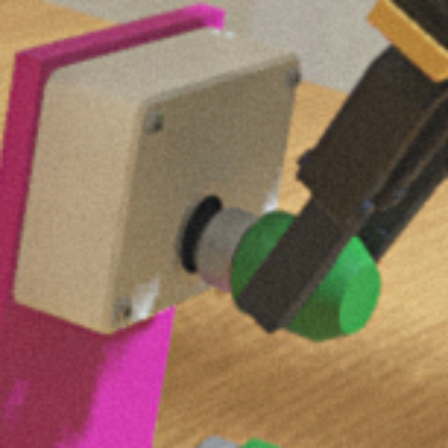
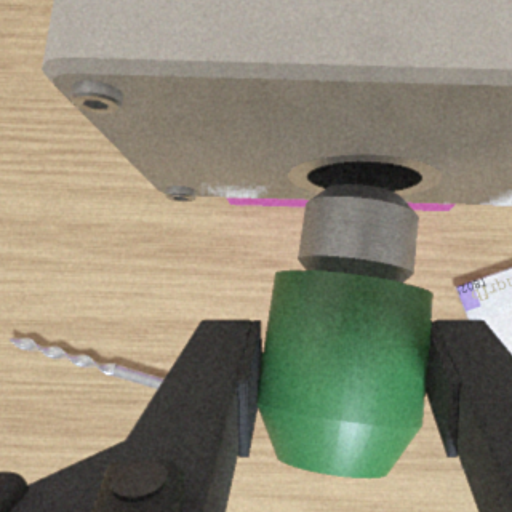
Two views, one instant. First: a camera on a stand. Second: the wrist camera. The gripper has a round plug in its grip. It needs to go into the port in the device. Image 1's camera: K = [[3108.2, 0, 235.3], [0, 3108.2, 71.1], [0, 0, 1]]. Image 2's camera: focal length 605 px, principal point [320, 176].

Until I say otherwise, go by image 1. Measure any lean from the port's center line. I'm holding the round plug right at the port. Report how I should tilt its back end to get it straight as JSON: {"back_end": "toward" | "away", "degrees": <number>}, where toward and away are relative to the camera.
{"back_end": "away", "degrees": 5}
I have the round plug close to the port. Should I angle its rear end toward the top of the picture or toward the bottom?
Top
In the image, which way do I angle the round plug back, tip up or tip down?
Tip down
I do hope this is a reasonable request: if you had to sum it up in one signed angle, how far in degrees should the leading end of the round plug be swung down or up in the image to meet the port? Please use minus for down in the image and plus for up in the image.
-2°
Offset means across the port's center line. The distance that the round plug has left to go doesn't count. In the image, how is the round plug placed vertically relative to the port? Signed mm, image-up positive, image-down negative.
-1 mm
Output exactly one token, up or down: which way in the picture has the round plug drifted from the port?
down
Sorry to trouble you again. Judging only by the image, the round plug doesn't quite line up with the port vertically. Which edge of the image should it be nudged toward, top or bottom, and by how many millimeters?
Top, 1 mm
